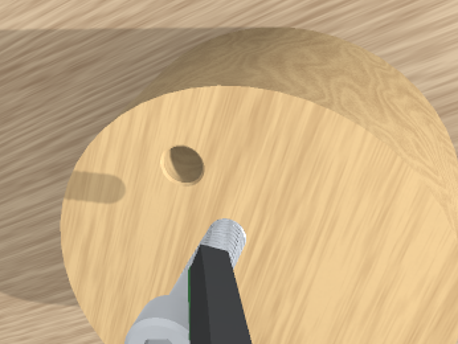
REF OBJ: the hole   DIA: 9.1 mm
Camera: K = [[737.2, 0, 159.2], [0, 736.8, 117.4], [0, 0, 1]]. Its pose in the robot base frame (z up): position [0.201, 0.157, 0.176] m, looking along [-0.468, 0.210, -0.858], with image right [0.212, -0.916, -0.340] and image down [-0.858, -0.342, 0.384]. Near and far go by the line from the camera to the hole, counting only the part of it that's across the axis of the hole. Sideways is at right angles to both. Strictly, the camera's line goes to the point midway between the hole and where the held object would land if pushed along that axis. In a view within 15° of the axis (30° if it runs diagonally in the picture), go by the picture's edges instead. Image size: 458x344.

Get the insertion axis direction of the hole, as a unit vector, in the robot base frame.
[0.00, 0.00, -1.00]
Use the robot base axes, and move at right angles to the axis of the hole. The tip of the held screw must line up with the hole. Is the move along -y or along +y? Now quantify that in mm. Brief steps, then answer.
Move right ≈ -15.5 mm, along [-0.21, -0.98, 0.00]
Move farther from the camera ≈ 1.6 mm, along [-0.98, 0.21, 0.00]
y: -15.5 × -0.98 + 1.6 × 0.21 = 15.5 mm
Answer: 15.5 mm +y
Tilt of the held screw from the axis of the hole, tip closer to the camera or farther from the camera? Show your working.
If it were straight, the held screw would be seen about 35° from end-on
It's seen about 29° from end-on
Its tail end leans 35 - 29 = 6° closer to the camera, so its tip points farther from the camera
Answer: farther
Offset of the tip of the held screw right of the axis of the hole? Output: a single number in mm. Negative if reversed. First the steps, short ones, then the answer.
Tip at x=227, y=235, hole at x=182, y=165
Gap along the axis ≈ 15.9 mm
Pushed straight in, it lands at x=246, y=197
Its miss has a component of 71.3 px right
Scale that way ≈ 4.59 px/mm
Offset = 71.3 / 4.59 = 15.5 mm
Answer: 15.5
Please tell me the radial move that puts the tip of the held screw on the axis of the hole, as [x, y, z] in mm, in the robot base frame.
[1.7, 15.5, 0.0]
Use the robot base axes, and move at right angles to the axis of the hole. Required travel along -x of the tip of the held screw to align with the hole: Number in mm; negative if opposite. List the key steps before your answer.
Move right ≈ -15.5 mm, along [-0.21, -0.98, 0.00]
Move farther from the camera ≈ 1.6 mm, along [-0.98, 0.21, 0.00]
x: -15.5 × -0.21 + 1.6 × -0.98 = 1.7 mm
Answer: -1.7
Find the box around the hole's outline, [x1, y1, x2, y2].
[163, 147, 201, 184]
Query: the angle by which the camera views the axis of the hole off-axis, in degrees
33
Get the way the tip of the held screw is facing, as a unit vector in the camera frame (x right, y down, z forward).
[0.31, -0.28, 0.91]
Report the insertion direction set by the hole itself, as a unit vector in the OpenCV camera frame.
[0.34, -0.38, 0.86]
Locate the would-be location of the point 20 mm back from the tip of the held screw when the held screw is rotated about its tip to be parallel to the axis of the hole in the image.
x=197, y=295
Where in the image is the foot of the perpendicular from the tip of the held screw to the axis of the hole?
x=157, y=200
